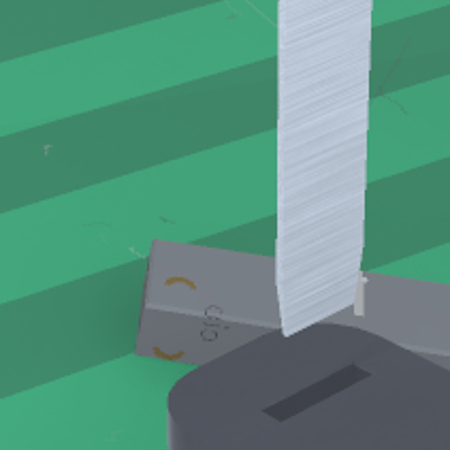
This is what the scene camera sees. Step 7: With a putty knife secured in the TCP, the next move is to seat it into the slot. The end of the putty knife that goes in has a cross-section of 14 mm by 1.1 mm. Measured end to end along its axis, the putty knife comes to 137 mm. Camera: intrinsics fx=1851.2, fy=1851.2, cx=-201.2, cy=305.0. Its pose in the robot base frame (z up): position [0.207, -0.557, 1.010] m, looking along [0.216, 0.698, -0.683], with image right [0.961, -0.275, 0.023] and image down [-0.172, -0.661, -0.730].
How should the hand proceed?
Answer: It's lined up and straight, so push it straight in.
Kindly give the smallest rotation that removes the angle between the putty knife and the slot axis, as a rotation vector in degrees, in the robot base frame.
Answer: [0, 0, 0]
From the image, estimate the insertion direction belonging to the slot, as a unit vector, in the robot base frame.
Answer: [0.08, -0.25, -0.96]
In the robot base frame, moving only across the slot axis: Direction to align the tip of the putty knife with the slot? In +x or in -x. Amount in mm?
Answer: 0.0 mm
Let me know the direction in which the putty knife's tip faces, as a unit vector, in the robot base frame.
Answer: [0.08, -0.25, -0.96]
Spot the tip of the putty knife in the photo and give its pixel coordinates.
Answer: (318, 319)
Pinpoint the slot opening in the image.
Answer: (317, 390)
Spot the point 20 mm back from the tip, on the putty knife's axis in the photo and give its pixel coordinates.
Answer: (322, 179)
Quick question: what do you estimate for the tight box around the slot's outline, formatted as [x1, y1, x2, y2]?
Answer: [261, 362, 372, 420]
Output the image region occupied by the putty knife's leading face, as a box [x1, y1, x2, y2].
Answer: [283, 301, 354, 336]
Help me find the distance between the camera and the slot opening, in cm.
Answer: 25.2 cm
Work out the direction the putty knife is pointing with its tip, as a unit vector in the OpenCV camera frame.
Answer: [0.12, 0.86, 0.50]
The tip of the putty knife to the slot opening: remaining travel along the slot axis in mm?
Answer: 11.0 mm
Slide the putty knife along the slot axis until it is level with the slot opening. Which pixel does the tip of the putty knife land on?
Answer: (317, 390)
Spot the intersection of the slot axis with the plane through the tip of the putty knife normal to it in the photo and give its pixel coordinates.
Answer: (318, 319)
